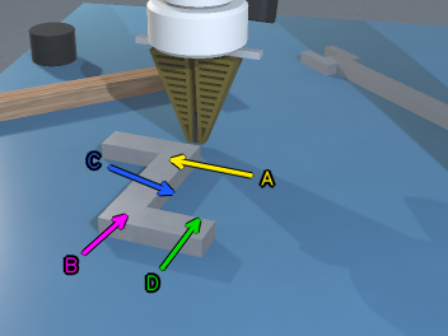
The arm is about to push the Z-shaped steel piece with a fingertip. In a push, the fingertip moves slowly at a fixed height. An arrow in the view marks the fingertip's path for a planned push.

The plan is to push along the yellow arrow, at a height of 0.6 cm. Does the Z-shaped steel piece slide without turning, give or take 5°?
No
